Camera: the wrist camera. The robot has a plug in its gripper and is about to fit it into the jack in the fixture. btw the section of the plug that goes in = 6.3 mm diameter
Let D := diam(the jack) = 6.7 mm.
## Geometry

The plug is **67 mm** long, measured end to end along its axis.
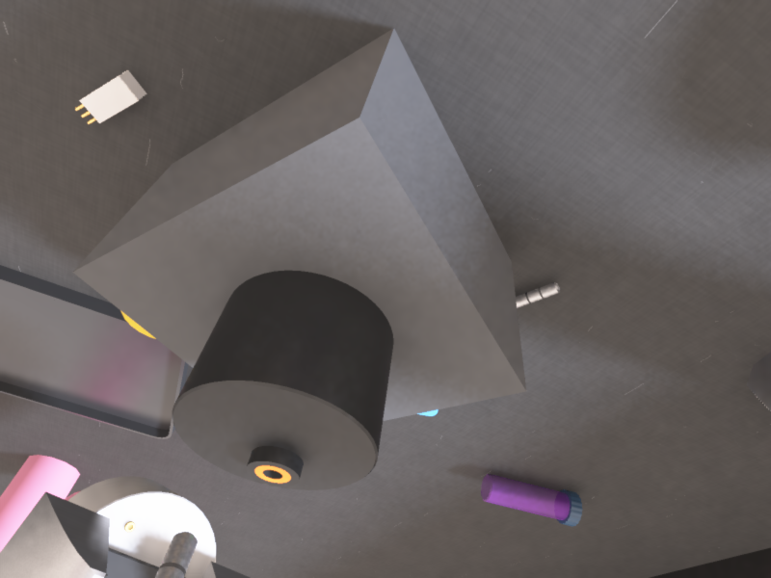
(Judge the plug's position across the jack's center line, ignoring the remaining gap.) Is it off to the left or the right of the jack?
left
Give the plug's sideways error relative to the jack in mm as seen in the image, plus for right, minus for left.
-17.5 mm
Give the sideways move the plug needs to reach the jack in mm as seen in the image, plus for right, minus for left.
+17.5 mm
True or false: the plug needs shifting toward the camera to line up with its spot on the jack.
False
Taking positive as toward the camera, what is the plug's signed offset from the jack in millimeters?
+13.1 mm
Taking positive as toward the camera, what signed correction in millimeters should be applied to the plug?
-13.1 mm
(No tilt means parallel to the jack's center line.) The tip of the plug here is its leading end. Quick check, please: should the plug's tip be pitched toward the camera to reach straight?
Yes
